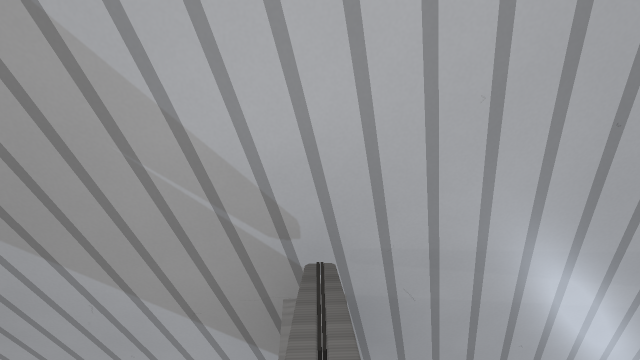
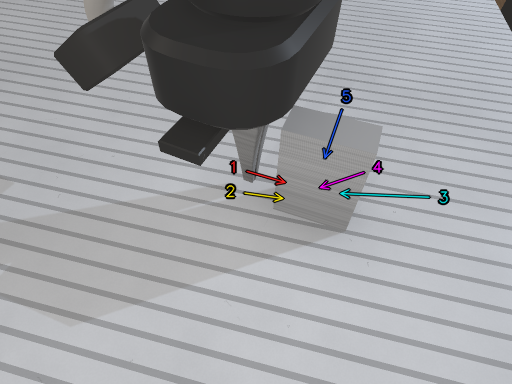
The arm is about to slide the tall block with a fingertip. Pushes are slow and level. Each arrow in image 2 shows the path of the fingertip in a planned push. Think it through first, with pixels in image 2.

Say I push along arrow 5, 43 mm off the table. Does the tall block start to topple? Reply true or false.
Center of mass: (321, 172)
Path: (341, 109) to (324, 157)
The push is 43 mm up, and the edge of the base is 10 mm past the center of mass.
Tipping takes table friction over about 0.2, and most tables have more.
Answer: true
